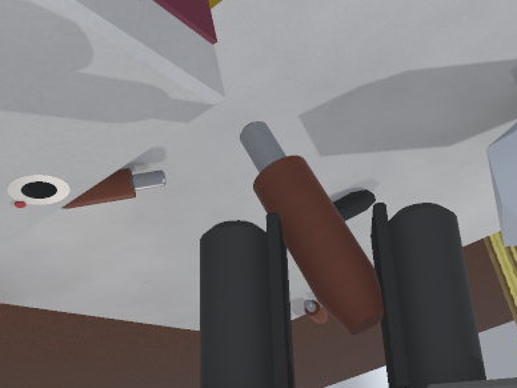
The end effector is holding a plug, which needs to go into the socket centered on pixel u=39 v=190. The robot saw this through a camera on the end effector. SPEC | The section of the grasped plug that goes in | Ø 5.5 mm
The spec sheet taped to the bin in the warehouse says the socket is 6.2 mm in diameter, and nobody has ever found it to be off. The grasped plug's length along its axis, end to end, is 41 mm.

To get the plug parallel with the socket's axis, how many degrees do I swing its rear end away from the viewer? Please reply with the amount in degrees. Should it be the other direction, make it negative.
5
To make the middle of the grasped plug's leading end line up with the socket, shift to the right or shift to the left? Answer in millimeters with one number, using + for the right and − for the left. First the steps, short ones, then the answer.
Tip at (251, 129), socket at (39, 190)
Gap along the axis ≈ 2.2 mm
Pushed straight in, it lands at (249, 119)
Its miss has a component of 217.8 px to the right
Scale that way ≈ 5.67 px/mm
Offset = 217.8 / 5.67 = 38.4 mm
Answer: -38.4
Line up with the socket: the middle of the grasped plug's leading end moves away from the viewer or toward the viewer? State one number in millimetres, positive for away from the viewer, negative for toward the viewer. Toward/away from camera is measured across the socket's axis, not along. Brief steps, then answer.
Tip at (251, 129), socket at (39, 190)
Gap along the axis ≈ 2.2 mm
Pushed straight in, it lands at (249, 119)
Its miss has a component of 51.6 px toward the viewer
Scale that way ≈ 3.14 px/mm
Offset = 51.6 / 3.14 = 16.4 mm
Answer: 16.4
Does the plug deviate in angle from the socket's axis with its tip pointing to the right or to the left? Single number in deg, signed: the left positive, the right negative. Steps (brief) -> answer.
Tip at (251, 129)
30 mm back along its center line: (335, 266)
If it were straight, that would be at (287, 285)
The difference has a component of 47.1 px to the right
At about 6.16 px/mm, that's 47.1 / 6.16 = 7.6 mm
Its rear end leans asin(7.6 / 30) = 15° that way, so its tip points to the left
Answer: 15
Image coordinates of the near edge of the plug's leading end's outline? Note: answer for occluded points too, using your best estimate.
(252, 122)
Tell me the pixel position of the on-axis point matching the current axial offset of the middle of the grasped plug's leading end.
(39, 200)
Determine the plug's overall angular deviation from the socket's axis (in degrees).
15
